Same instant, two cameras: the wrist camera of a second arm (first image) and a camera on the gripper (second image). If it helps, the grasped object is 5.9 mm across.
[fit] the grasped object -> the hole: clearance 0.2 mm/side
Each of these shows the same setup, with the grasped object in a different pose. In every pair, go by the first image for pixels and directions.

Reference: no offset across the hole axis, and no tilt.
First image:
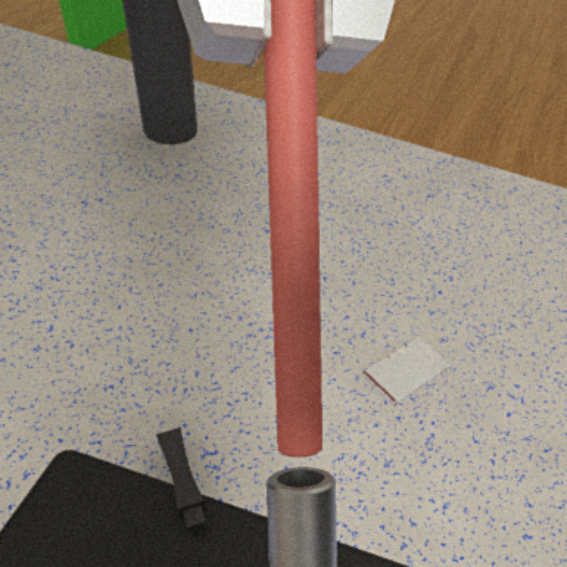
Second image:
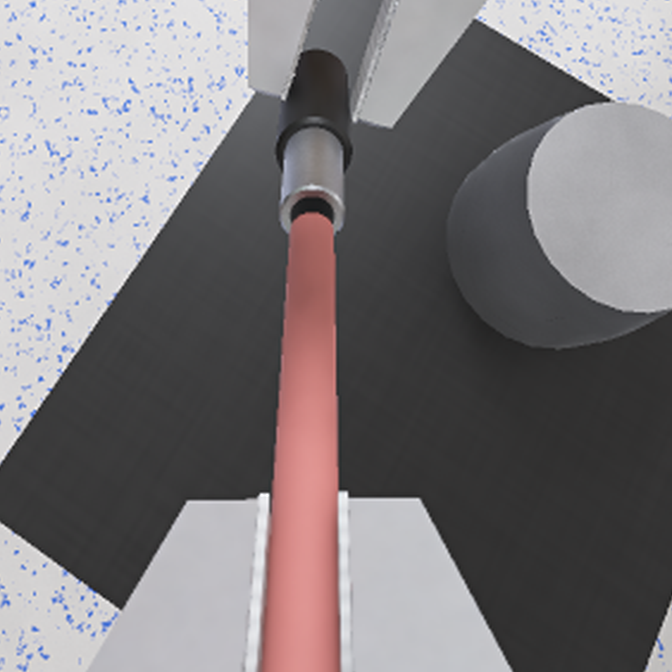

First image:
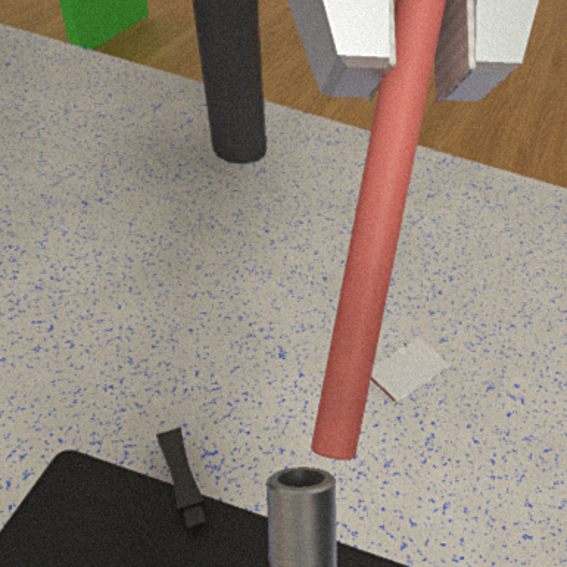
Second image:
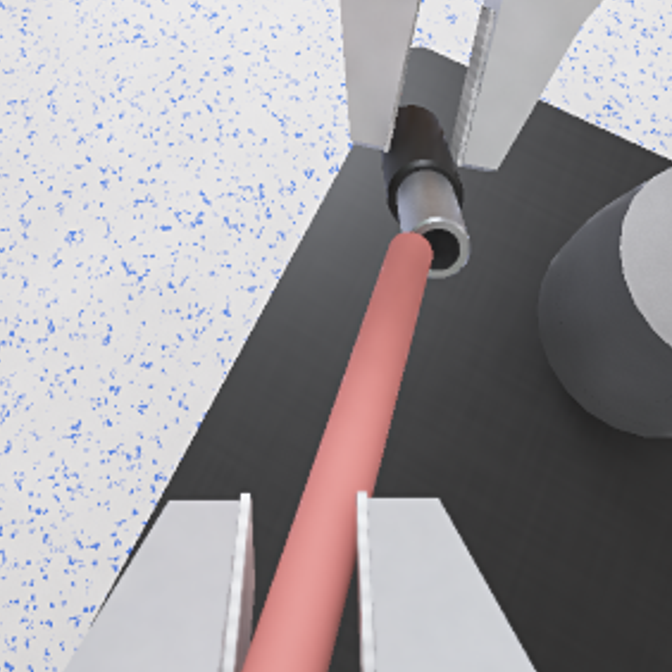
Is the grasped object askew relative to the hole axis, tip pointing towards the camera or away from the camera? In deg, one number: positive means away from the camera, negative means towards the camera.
-7
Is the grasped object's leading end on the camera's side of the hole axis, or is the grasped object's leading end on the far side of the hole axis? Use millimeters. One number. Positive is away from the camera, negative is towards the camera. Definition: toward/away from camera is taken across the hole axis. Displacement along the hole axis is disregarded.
-0.7
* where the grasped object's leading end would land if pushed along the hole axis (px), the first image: (332, 479)

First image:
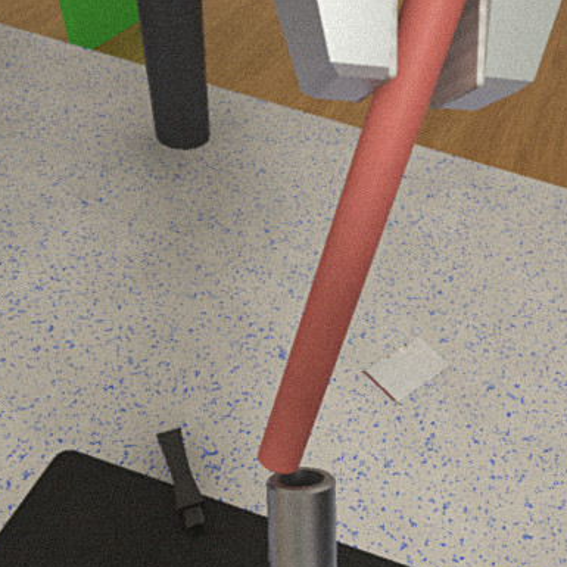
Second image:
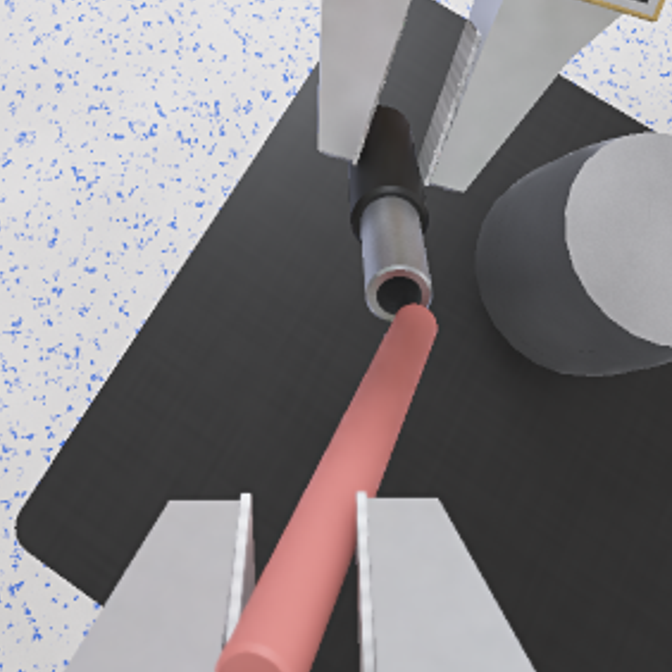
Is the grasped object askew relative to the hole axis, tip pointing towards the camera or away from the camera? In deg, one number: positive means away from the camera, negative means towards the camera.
12
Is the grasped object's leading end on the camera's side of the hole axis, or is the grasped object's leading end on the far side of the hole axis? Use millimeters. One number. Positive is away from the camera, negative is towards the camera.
3.2
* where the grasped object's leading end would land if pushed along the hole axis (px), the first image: (277, 470)

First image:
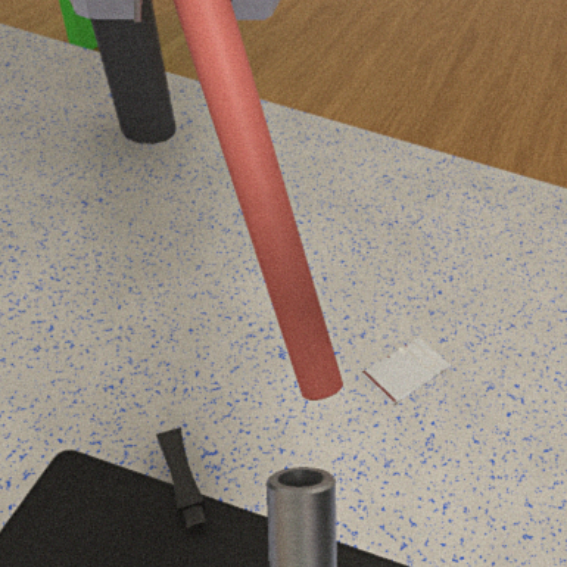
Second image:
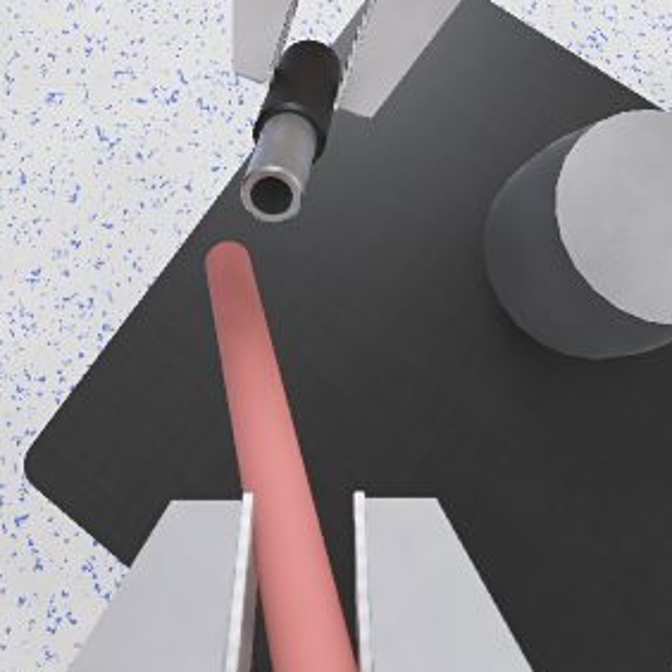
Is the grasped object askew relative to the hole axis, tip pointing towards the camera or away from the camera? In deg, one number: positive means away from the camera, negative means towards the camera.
9
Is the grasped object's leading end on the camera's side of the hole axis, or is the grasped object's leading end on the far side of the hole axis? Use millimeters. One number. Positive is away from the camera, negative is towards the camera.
5.3
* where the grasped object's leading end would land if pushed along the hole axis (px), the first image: (324, 463)

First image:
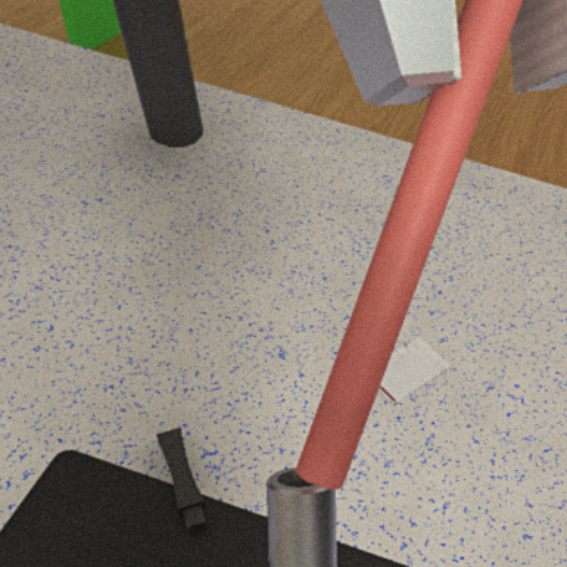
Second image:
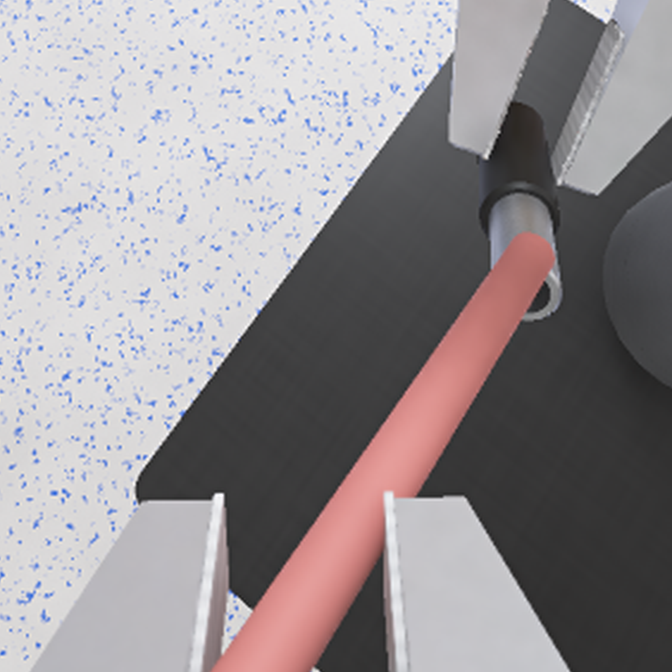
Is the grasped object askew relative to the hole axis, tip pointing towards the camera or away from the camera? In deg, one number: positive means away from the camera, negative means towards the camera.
-7
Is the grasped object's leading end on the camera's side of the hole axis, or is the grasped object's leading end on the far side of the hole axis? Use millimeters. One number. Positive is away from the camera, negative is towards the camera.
-7.9
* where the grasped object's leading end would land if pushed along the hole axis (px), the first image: (318, 502)
